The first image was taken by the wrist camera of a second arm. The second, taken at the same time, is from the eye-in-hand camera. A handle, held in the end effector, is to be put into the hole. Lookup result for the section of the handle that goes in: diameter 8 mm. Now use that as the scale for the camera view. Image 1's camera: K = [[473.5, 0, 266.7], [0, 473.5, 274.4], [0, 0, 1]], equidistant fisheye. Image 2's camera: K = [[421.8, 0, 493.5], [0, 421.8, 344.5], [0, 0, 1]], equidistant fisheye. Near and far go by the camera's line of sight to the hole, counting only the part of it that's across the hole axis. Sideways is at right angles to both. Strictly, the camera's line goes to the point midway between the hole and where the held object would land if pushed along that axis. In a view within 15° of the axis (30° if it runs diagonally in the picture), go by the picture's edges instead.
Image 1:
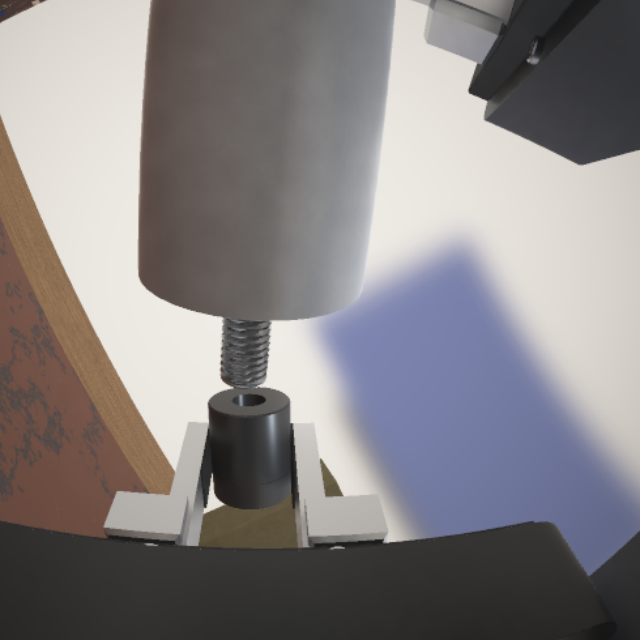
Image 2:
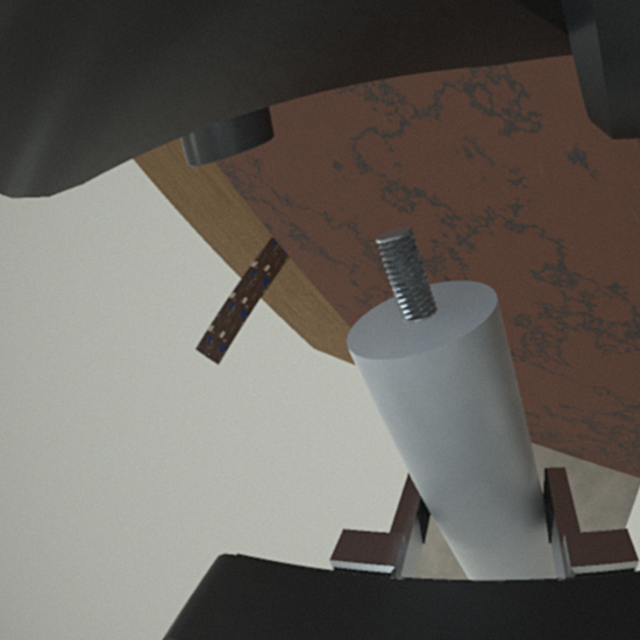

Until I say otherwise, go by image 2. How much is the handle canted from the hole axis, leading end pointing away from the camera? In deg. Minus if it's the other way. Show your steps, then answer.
Leading end at (393, 233)
50 mm back along its center line: (458, 424)
If it were straight, that would be at (424, 405)
The difference has a component of 33.7 px toward the camera
At about 2.95 px/mm, that's 33.7 / 2.95 = 11.4 mm
Its rear end leans asin(11.4 / 50) = 13° that way, so its leading end points away from the camera
Answer: 13
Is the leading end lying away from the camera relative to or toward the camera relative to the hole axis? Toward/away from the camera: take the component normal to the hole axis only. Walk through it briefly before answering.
Image 2: leading end at (393, 233), hole at (230, 150)
Image 1: leading end at (243, 377), hole at (248, 400)
Let g be the gap along the axis, d the offset away from image 2's camera, and s the offset to the right in image 2
s ≈ 30.4 mm
In image 2 it looks 24.2 mm out along the axis: 0.99 g - 0.13 d + 0.02 s = 24.2
In image 1 it looks -0.8 mm across the axis (right is positive): -0.73 d - 0.69 s = -0.8
Solving: g = 20.2 mm, d = -27.6 mm
Answer: toward
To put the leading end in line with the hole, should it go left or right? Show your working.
Leading end at (393, 233), hole at (230, 150)
Gap along the axis ≈ 20.3 mm
Pushed straight in, it lands at (380, 133)
Its miss has a component of 148.7 px right
Scale that way ≈ 4.89 px/mm
Offset = 148.7 / 4.89 = 30.4 mm
Answer: left
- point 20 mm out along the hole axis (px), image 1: (246, 325)
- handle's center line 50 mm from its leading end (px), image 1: (268, 59)
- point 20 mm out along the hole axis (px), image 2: (251, 226)
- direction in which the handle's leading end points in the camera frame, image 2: [-0.22, -0.84, -0.50]
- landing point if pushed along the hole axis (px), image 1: (247, 481)
